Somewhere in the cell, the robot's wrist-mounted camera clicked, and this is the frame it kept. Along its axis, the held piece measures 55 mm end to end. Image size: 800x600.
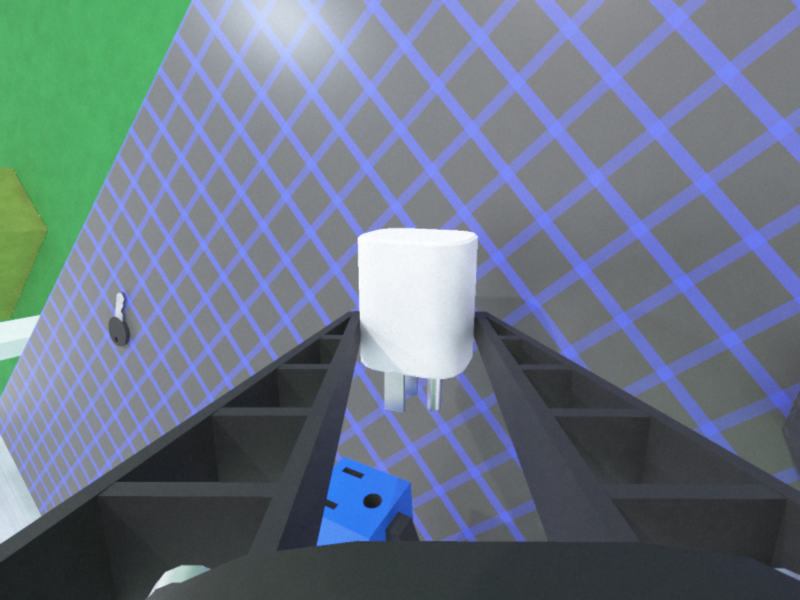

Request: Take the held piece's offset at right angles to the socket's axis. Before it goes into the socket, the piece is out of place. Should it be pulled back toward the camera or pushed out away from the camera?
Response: Pulled back

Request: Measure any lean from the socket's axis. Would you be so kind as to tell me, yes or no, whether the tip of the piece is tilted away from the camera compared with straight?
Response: No

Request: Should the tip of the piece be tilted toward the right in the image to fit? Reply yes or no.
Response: yes

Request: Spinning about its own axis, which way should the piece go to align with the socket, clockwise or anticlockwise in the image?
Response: It should go clockwise.

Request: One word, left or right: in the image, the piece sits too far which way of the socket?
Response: right

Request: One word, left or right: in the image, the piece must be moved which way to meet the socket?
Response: left
